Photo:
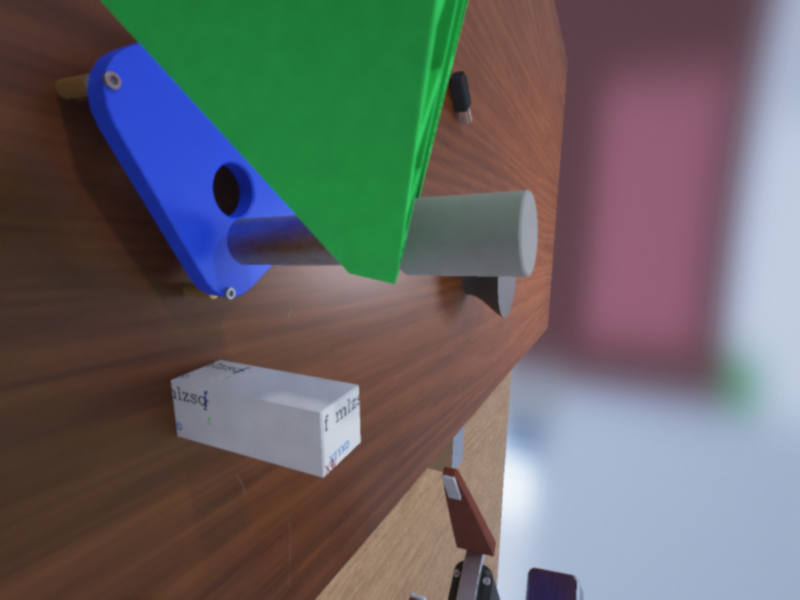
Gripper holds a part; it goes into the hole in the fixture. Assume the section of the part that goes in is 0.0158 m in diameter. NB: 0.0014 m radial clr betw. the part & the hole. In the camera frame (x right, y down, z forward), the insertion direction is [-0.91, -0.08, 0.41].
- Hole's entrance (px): [235, 190]
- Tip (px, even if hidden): [242, 241]
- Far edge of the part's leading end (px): [257, 240]
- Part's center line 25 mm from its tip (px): [301, 240]
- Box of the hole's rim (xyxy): [214, 163, 254, 217]
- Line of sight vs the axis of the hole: 46 degrees
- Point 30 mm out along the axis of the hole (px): [306, 189]
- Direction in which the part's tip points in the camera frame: [-0.89, -0.04, 0.45]
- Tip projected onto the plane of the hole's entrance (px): [227, 241]
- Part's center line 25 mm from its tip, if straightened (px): [303, 244]
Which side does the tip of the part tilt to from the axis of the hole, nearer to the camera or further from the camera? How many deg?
2 degrees further
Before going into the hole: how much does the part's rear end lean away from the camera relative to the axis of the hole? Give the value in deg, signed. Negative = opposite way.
-2
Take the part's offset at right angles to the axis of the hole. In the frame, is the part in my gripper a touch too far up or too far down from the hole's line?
down
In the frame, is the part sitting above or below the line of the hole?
Below
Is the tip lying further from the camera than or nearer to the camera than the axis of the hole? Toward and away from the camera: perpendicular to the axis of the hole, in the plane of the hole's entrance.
Nearer
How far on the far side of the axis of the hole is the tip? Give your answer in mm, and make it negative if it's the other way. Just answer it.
-4.8
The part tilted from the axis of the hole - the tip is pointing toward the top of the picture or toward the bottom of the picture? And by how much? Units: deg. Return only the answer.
3 degrees down
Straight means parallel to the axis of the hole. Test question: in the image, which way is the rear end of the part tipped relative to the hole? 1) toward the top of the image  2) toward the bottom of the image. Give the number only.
1
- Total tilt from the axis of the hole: 4 degrees
